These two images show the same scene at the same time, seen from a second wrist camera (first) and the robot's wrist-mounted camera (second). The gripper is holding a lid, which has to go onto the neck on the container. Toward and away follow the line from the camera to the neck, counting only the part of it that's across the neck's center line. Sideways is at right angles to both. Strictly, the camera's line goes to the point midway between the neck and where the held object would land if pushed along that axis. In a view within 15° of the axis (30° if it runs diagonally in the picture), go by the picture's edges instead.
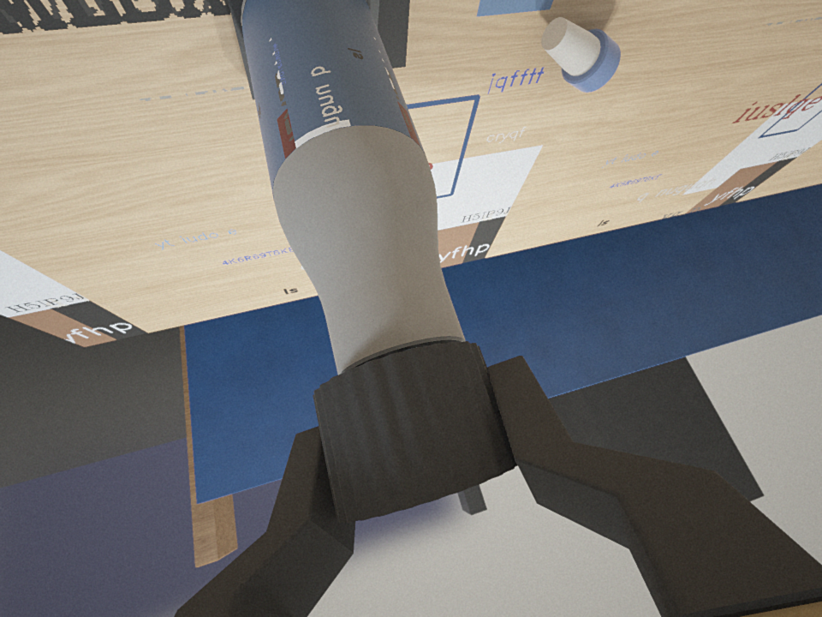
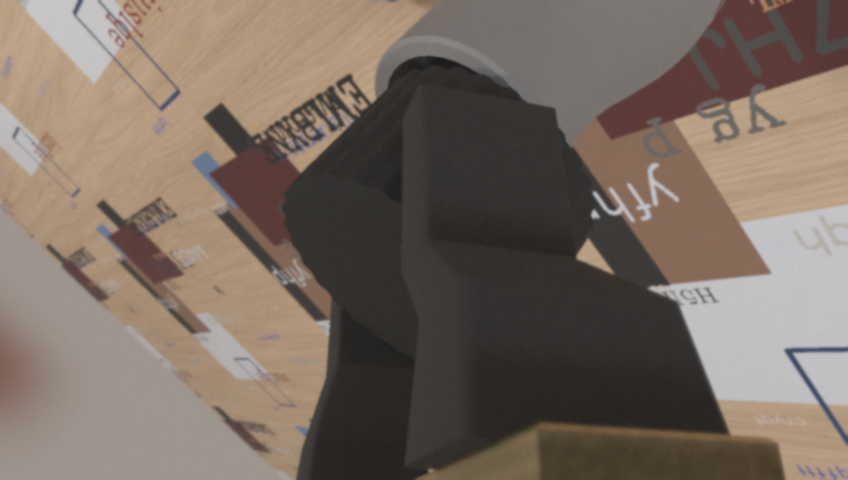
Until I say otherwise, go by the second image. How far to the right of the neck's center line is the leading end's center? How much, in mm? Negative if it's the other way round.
+8.3
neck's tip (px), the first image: x=404, y=364
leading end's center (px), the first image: x=398, y=374
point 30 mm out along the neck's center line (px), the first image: x=436, y=477
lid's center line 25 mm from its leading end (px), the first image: x=427, y=477
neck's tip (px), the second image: x=455, y=129
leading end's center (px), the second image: x=480, y=172
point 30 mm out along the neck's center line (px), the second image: x=354, y=242
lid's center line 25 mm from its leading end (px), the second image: x=399, y=271
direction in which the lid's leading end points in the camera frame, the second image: [0.55, -0.67, 0.50]
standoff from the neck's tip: 3.8 mm
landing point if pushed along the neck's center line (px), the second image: x=491, y=159
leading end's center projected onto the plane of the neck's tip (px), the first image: x=394, y=359

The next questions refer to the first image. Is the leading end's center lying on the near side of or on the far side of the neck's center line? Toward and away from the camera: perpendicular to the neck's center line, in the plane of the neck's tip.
near side
